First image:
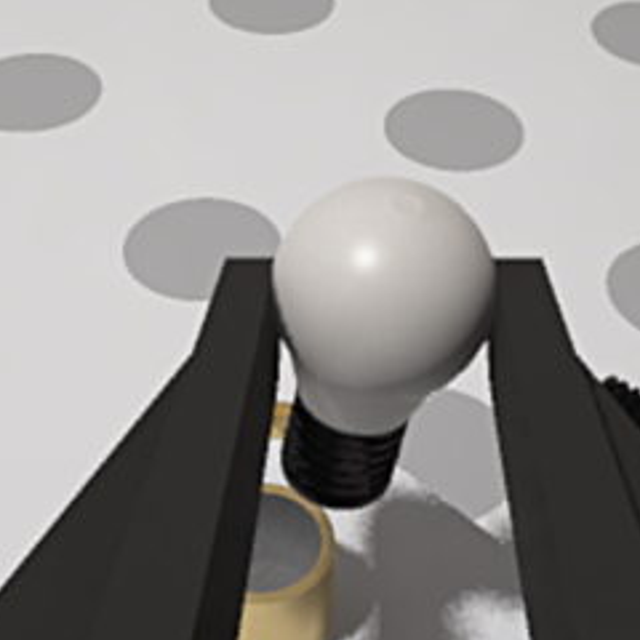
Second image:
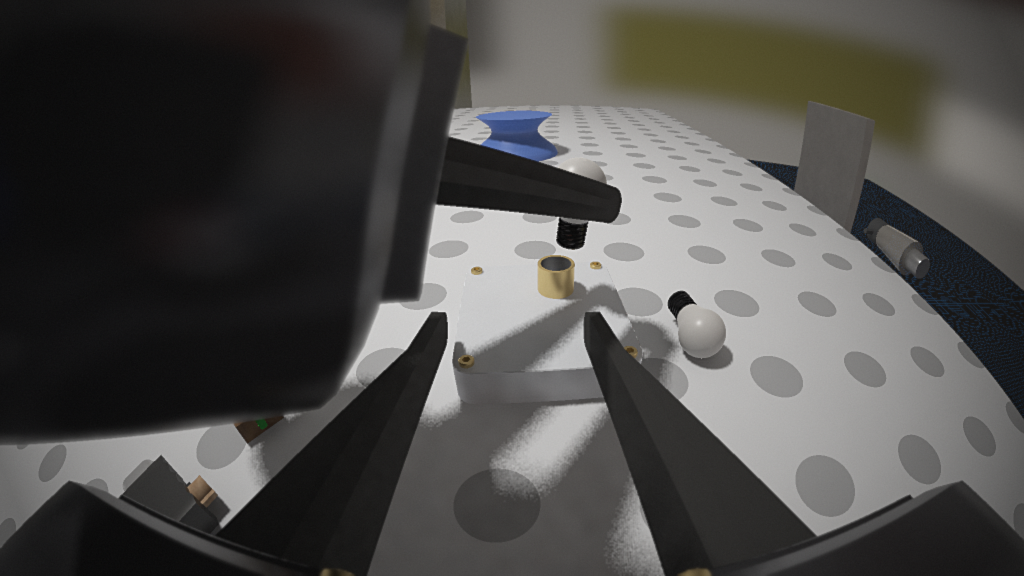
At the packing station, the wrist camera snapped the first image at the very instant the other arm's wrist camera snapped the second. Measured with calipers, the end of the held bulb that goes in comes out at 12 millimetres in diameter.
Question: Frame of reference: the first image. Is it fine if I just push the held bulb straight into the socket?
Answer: Not yet. Swing the held bulb's rear end 9 degrees left, pivoting on its leading end. Shift the held bulb 7.6 mm left and 0.5 mm away from the camera. Then slide it straight in.
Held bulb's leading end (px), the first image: [335, 467]
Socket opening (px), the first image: [260, 541]
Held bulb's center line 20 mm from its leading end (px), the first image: [373, 329]
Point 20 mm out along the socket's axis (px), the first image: [260, 412]
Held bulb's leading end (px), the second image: [570, 242]
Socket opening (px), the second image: [556, 263]
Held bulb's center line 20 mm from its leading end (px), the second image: [577, 197]
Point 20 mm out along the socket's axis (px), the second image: [556, 220]
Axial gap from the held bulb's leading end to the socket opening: 12.5 mm
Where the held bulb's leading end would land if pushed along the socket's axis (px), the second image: [569, 269]
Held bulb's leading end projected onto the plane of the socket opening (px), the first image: [331, 545]
